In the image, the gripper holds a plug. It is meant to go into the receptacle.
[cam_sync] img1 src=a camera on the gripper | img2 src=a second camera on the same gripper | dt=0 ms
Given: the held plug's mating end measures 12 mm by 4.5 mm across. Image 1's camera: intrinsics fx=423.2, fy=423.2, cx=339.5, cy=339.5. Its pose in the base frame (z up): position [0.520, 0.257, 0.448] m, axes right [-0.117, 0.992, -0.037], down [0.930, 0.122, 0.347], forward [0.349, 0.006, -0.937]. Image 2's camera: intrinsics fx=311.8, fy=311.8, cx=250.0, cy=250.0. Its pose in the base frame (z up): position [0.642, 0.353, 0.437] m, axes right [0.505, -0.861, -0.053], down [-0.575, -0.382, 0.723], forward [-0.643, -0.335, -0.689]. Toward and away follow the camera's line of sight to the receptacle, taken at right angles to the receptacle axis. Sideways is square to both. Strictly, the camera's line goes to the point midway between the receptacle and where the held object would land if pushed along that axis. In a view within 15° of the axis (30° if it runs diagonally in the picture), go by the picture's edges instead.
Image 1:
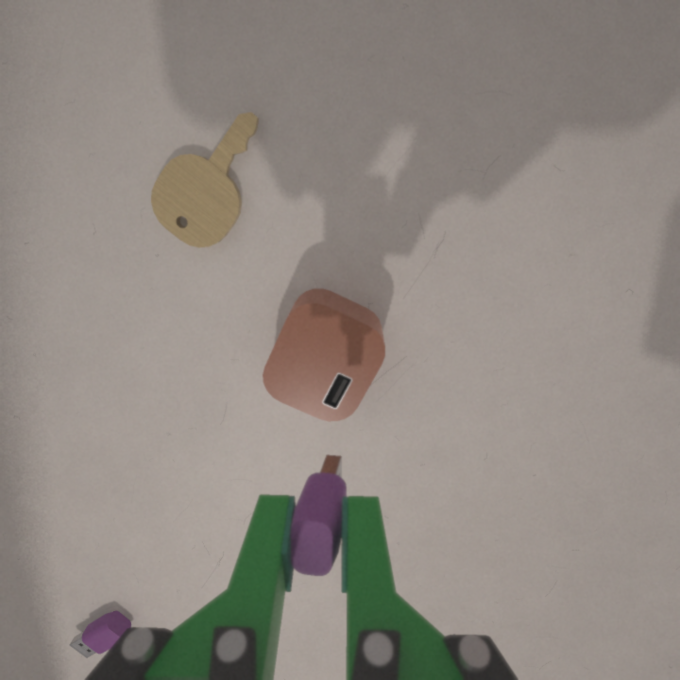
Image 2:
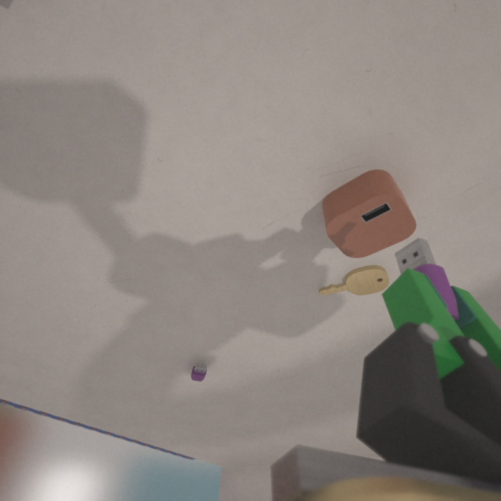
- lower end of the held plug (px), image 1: x=333, y=474
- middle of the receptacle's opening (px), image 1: x=337, y=391
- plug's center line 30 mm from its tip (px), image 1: x=311, y=548
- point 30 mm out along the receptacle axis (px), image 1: x=332, y=441
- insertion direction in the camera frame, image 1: [0.04, -0.35, 0.94]
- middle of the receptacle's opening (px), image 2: x=375, y=212
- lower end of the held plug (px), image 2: x=410, y=246
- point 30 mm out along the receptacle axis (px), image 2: x=392, y=259
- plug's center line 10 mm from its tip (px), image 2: x=417, y=269
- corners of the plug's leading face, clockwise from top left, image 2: x=394, y=253, x=418, y=236, x=427, y=239, x=402, y=255
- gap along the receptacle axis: 31.5 mm
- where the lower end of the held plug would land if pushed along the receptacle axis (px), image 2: x=389, y=197
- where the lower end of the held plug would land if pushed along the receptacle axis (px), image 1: x=338, y=416

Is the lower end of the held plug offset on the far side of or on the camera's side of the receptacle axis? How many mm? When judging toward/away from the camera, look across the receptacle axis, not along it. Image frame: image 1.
far side, 9.8 mm

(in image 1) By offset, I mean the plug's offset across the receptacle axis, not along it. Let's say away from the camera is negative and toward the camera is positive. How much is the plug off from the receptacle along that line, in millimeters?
-9.8 mm

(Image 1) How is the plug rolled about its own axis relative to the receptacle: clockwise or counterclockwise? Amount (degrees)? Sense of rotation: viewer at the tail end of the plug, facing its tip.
counterclockwise, 26°

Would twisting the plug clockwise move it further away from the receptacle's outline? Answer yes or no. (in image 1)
No

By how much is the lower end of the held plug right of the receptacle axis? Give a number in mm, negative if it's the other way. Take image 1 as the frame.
1.2

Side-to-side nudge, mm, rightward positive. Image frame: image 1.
-1.2 mm

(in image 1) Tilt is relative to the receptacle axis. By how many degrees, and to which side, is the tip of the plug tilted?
7° to the right

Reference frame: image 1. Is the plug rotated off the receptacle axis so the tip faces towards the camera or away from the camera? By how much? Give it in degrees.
away, 7°

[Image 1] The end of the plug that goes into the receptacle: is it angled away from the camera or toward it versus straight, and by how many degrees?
Away from the camera, 7°

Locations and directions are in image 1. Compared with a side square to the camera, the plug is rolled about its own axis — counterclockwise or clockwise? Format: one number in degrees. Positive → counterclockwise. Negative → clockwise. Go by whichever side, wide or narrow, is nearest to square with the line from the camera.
15

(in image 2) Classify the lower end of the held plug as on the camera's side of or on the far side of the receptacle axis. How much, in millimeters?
camera's side, 6.0 mm

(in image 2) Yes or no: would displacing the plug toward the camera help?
No
